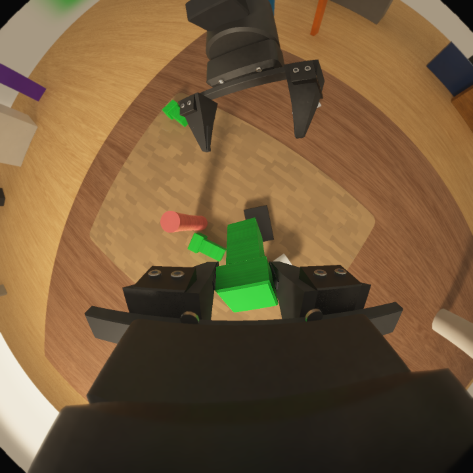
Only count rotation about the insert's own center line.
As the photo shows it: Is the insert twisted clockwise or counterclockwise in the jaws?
counterclockwise
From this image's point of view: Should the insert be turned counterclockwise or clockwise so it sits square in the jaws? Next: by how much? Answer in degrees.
clockwise, 19°
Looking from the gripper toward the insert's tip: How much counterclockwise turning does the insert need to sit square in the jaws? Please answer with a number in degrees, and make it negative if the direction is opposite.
-19
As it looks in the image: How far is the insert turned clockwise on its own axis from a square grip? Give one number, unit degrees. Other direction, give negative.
-19
